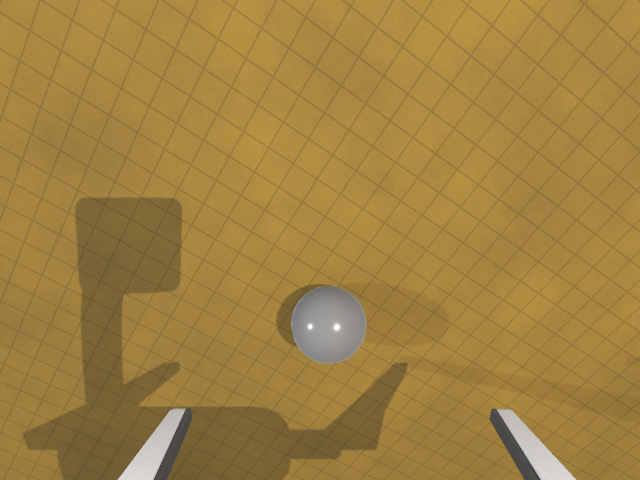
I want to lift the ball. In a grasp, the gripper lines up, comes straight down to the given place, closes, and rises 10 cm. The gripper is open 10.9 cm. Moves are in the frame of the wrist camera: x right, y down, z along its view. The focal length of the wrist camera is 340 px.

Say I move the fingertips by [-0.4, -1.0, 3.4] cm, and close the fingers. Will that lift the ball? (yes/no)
no

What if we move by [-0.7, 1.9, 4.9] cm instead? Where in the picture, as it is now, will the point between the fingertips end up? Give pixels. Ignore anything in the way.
[322, 401]

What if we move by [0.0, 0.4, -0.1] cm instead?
[341, 423]
